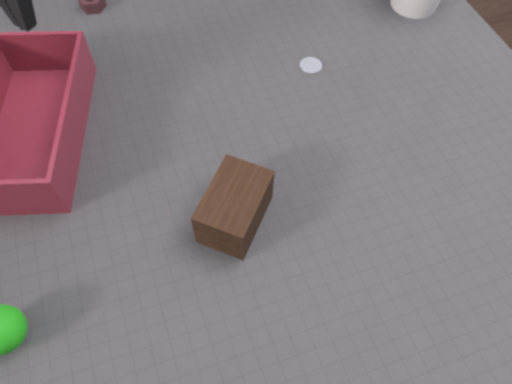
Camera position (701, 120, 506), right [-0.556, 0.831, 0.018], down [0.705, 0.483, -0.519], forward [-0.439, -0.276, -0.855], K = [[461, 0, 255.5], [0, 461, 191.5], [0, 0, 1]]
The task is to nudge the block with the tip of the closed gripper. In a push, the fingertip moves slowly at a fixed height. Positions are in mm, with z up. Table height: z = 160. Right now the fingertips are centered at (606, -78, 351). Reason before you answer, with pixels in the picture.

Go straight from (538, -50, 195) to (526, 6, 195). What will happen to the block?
Center of mass: (234, 207)
Path: (189, 148) to (252, 171)
Looking along the push, its line passes 29 mm left of the center of mass.
Pushing on the left turns it clockwise.
Answer: It slides, and turns clockwise by about 35° (seen from above).
